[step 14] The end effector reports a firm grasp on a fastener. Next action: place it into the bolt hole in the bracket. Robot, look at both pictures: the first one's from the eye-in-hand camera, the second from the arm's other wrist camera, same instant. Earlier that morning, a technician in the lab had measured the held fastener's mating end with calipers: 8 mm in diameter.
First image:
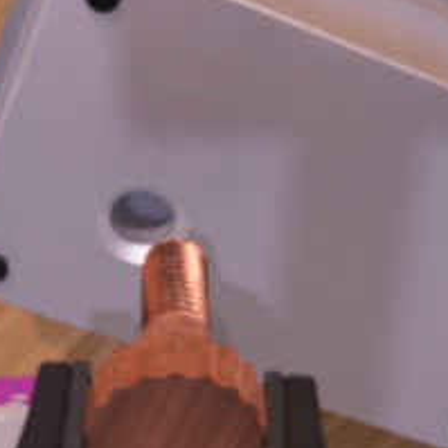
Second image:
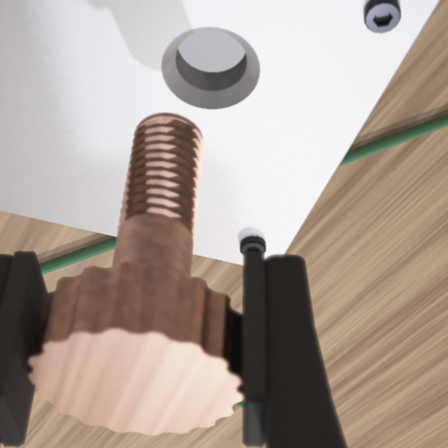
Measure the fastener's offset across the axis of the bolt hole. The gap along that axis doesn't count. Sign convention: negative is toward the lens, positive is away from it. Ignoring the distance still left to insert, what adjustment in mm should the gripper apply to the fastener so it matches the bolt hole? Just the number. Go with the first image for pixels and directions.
1.7

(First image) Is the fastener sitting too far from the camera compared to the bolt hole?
No

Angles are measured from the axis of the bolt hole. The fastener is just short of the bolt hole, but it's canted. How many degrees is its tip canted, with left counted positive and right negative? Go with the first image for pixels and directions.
+2°

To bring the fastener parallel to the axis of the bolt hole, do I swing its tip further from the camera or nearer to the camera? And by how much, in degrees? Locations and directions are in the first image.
1° nearer

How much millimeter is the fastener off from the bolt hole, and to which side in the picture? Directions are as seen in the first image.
4.4 mm to the right

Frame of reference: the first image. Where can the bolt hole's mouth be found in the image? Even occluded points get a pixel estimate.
(141, 226)

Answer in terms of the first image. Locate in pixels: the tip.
(174, 263)

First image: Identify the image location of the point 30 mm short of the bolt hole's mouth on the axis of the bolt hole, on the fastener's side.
(127, 382)

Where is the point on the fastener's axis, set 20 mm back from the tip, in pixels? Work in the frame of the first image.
(175, 369)

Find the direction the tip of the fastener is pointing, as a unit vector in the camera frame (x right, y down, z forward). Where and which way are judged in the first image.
[-0.05, -0.67, 0.74]

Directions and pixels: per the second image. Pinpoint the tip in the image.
(169, 137)

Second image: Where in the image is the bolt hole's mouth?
(210, 70)

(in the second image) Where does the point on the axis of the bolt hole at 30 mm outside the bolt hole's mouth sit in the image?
(202, 272)

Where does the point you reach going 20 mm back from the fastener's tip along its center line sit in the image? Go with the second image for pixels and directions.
(150, 281)

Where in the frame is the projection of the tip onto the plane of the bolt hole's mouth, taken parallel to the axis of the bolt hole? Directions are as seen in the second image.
(173, 81)

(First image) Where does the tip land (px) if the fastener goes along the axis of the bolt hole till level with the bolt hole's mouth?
(177, 217)

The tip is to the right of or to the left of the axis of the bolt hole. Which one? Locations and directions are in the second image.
Left

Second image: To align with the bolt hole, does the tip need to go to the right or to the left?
Right

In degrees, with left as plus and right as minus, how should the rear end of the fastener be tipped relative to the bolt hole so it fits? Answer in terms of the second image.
-2°

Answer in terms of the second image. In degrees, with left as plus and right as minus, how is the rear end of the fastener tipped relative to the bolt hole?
+2°
